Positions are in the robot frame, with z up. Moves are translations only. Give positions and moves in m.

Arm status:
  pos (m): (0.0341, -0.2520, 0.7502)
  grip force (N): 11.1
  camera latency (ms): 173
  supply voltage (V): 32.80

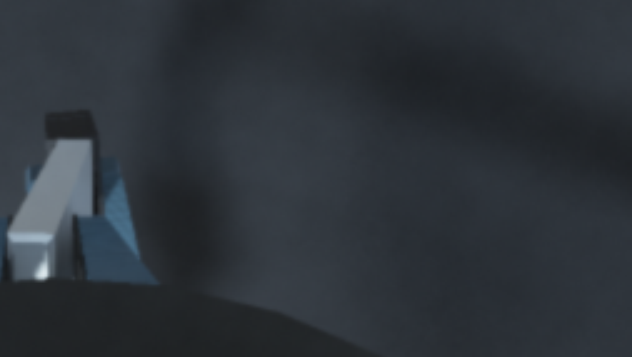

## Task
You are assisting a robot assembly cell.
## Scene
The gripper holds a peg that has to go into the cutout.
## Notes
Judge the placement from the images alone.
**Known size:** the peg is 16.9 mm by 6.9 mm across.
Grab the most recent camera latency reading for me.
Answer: 173 ms
